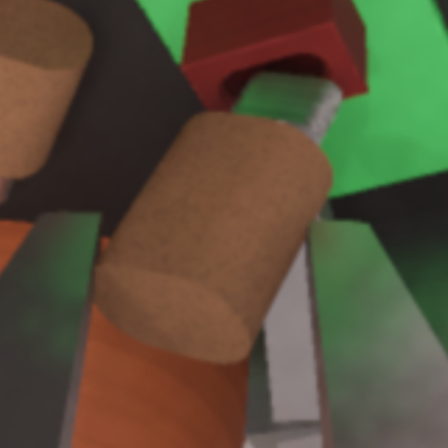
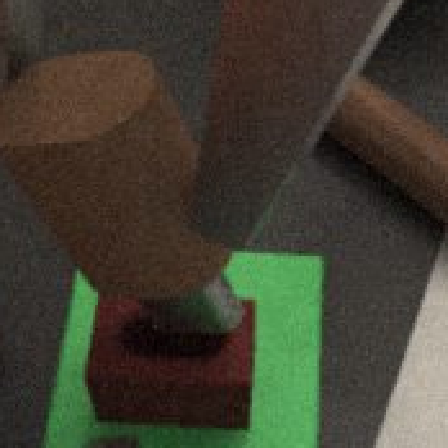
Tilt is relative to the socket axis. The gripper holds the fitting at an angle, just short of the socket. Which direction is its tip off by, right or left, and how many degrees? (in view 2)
Right, 18 degrees

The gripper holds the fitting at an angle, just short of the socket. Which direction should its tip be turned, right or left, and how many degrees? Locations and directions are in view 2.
Left, 18 degrees

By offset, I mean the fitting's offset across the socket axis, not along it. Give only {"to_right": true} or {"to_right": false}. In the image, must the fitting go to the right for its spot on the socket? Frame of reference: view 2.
{"to_right": false}

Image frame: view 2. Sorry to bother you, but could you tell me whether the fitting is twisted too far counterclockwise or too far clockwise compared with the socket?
Clockwise

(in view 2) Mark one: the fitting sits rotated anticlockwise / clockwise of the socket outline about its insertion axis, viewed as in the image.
clockwise

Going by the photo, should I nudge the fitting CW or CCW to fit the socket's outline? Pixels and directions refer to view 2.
Nudge it 10° CCW.

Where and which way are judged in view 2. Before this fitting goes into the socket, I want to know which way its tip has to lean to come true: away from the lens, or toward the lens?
Away from the lens

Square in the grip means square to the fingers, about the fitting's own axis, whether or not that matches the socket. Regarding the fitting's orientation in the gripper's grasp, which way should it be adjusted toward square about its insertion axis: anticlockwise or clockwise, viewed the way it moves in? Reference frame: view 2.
Clockwise

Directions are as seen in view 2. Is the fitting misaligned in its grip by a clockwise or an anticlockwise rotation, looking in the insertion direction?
Anticlockwise

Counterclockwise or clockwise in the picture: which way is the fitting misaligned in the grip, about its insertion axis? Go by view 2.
counterclockwise
